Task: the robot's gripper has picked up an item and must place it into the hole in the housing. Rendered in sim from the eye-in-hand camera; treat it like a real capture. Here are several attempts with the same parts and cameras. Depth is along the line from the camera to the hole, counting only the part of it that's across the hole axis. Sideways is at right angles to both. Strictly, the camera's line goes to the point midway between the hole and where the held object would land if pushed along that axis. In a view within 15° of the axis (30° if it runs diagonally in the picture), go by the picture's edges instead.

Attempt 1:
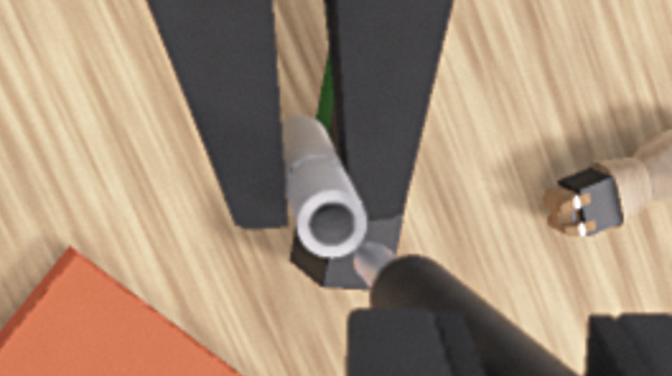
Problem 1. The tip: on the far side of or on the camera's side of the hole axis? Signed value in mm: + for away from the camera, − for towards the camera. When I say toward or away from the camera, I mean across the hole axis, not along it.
3.8
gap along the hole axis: 0.4 mm

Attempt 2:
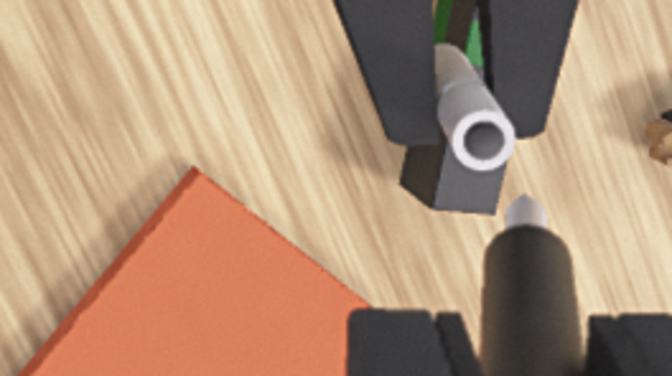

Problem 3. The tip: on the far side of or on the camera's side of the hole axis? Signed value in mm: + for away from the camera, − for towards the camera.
0.7
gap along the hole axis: 21.3 mm
